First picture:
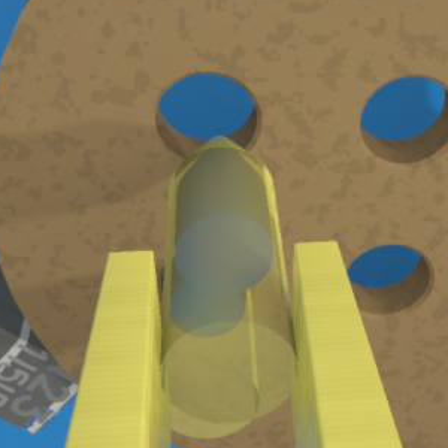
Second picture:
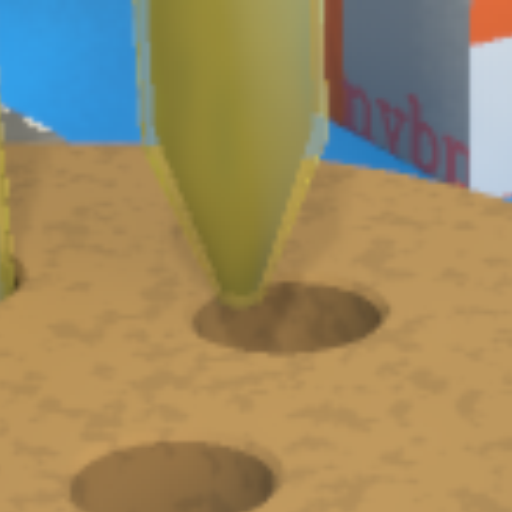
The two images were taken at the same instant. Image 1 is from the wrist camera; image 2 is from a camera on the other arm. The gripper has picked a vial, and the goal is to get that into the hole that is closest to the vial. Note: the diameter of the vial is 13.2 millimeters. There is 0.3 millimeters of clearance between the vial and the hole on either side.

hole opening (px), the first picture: (206, 122)
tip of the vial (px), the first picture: (219, 146)
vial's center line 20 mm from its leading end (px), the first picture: (223, 229)
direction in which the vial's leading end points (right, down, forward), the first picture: [-0.12, -0.54, 0.83]
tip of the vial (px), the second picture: (240, 298)
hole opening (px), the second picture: (286, 311)
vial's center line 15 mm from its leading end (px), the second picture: (232, 95)
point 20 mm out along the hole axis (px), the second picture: (277, 40)
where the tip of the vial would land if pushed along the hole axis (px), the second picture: (241, 317)
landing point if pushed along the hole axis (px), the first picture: (219, 141)
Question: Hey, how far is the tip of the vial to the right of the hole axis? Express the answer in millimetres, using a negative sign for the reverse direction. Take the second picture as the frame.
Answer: -3.3
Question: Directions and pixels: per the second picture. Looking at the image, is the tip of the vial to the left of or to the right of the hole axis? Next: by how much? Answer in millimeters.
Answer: 3.3 mm left
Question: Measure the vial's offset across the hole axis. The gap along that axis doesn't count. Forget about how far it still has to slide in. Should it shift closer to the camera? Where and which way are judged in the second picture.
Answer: No
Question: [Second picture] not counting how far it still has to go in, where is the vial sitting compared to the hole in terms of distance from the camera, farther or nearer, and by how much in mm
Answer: nearer, 0.8 mm
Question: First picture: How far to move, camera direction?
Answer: 3.0 mm toward the camera.
